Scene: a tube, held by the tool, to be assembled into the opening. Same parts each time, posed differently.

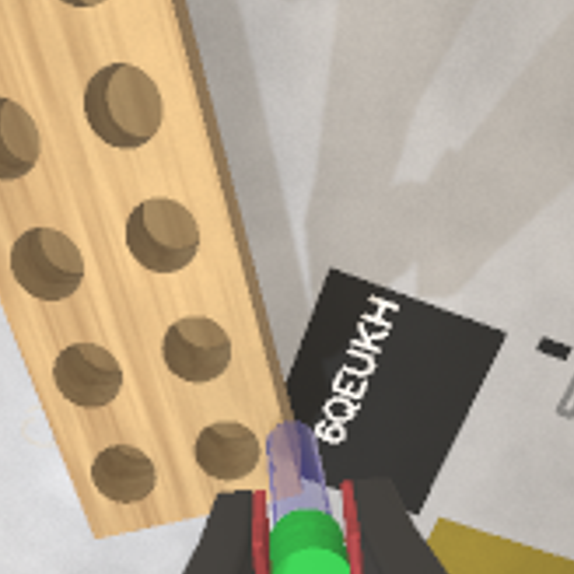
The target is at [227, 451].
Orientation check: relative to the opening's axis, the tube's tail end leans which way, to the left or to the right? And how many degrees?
Right, 3°
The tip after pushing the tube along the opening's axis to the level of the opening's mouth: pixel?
[291, 441]

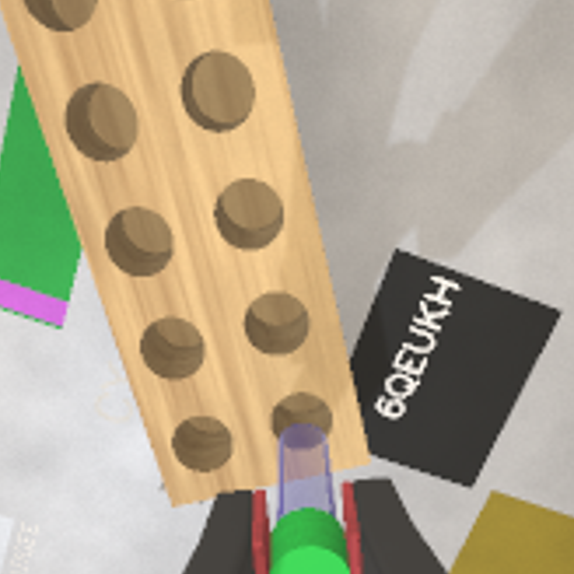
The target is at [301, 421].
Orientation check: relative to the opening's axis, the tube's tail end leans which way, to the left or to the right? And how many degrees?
0°
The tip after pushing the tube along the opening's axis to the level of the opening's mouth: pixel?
[301, 421]

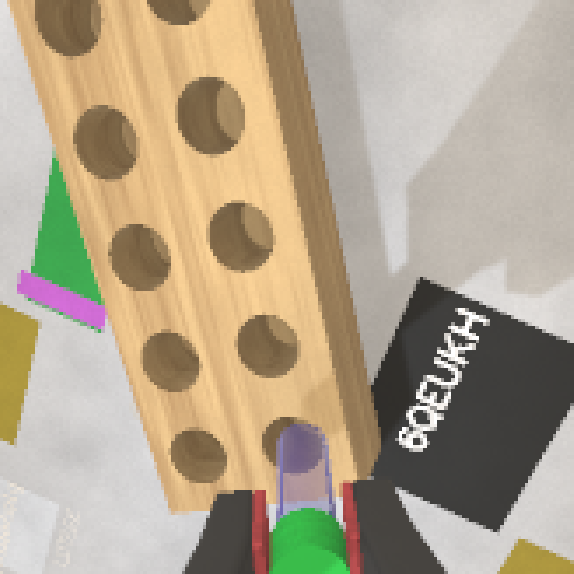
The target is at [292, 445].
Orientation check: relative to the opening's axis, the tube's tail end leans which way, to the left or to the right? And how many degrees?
Right, 15°
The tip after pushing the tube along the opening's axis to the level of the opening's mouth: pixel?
[311, 429]

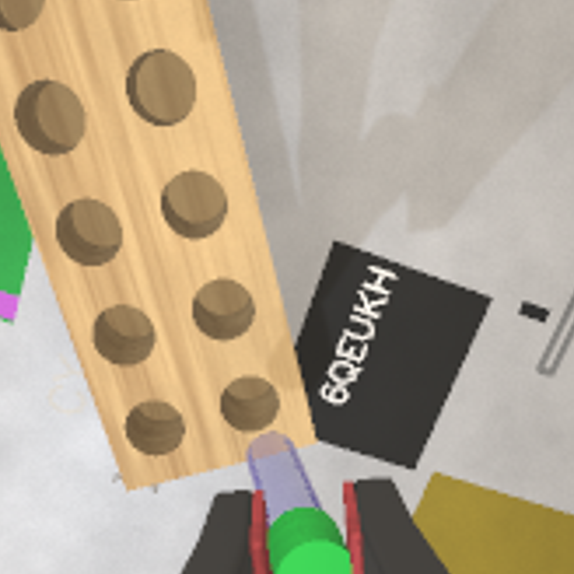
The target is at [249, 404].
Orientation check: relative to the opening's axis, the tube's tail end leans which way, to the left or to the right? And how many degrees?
Right, 5°
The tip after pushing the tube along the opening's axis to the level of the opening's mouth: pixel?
[265, 415]

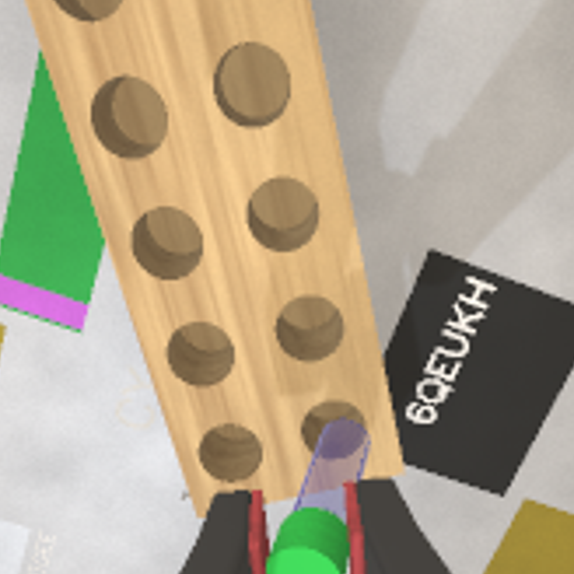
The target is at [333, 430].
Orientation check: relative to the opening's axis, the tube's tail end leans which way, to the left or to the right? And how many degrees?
Left, 11°
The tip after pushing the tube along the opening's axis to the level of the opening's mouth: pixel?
[343, 431]

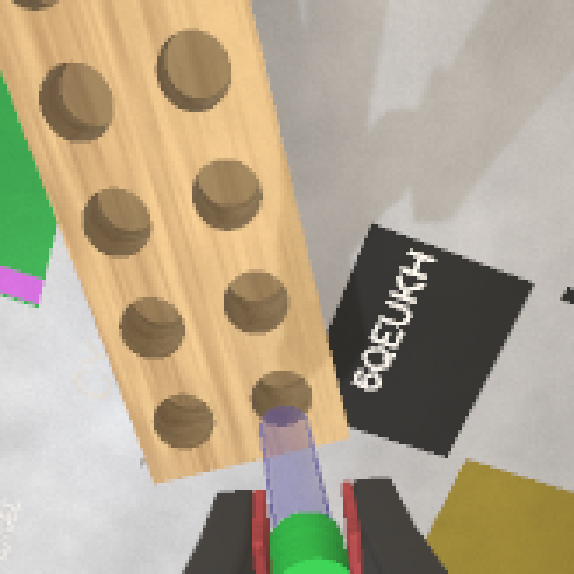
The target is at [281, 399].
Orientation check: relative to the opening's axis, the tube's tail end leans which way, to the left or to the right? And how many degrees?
Right, 2°
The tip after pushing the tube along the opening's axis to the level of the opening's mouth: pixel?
[280, 392]

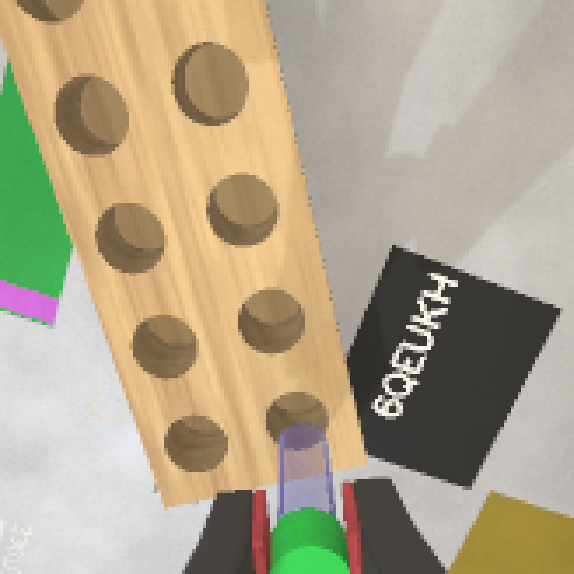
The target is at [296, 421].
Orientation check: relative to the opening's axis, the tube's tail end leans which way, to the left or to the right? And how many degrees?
0°
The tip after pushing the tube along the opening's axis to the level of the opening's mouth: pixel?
[302, 427]

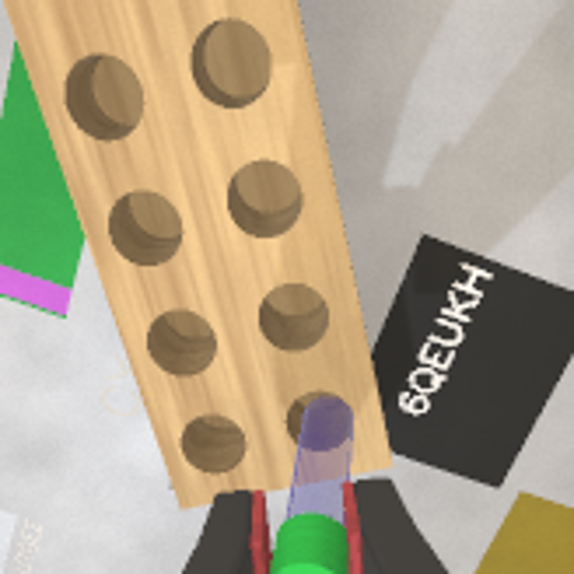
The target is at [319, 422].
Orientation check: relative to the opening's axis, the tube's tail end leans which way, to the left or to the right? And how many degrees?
Left, 6°
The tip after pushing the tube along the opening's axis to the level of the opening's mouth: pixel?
[328, 414]
